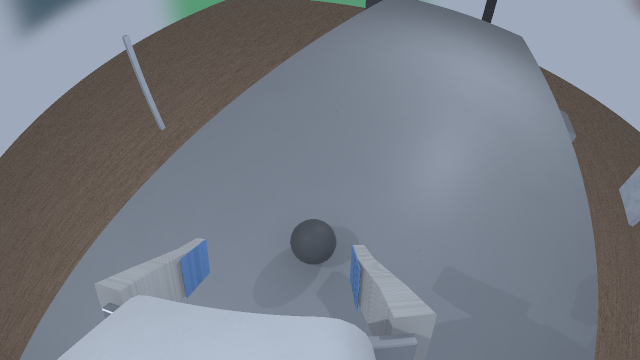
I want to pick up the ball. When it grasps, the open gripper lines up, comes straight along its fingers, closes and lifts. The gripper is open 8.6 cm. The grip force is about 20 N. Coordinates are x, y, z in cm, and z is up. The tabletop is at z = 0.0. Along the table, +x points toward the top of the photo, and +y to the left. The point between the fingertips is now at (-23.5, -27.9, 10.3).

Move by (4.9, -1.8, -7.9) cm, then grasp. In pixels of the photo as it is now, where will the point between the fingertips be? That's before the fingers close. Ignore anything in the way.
(311, 244)

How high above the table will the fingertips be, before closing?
2.4 cm

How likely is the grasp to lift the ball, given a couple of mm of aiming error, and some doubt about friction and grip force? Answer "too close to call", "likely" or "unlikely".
likely

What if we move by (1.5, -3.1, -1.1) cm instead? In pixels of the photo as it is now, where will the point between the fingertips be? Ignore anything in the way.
(329, 246)

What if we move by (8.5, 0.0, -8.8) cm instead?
(294, 215)

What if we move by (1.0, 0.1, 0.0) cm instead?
(276, 246)

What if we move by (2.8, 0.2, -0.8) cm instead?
(278, 225)
